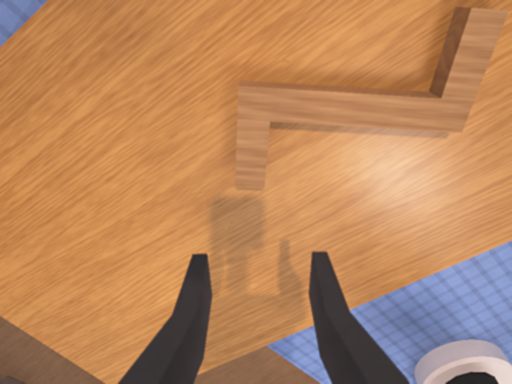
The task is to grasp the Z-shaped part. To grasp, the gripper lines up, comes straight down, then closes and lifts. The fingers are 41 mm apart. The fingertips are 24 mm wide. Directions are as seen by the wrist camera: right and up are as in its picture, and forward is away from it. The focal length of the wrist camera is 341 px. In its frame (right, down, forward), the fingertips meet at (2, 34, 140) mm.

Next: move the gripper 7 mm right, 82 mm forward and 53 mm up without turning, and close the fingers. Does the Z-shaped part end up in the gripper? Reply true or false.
false
